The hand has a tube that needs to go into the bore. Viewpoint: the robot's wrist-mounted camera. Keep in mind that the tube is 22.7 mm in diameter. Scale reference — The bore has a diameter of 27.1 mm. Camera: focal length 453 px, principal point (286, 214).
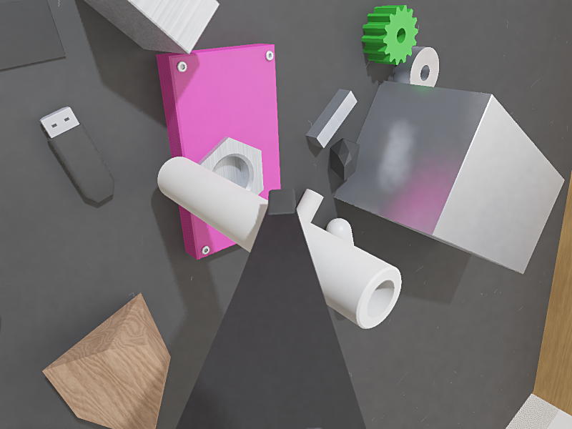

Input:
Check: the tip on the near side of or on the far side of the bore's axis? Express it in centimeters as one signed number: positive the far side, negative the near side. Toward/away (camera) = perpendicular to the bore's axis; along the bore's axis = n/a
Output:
-3.5
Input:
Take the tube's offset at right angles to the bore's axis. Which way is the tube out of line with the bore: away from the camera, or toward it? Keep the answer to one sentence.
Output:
It is out of line toward the camera.
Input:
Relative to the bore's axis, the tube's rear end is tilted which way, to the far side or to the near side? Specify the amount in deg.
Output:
far side, 2°
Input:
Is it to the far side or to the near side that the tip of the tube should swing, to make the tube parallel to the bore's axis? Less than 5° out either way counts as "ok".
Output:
ok
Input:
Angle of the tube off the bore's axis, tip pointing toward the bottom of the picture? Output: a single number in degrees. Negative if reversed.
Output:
-2
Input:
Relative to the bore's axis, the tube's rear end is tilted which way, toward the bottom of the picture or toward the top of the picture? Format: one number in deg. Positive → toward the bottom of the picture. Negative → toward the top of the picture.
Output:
2
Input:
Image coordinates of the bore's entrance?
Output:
(232, 179)
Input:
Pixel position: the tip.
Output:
(177, 177)
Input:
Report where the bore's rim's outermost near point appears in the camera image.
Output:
(215, 170)
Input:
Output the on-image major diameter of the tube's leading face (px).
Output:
43 px
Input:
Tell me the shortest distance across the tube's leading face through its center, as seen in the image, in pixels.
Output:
36 px
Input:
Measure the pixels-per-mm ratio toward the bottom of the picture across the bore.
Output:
1.7
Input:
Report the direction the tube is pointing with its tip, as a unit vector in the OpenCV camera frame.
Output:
[-0.65, -0.35, 0.67]
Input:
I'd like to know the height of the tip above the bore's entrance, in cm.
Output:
0.2 cm
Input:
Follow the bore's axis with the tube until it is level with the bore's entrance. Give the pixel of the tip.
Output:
(175, 176)
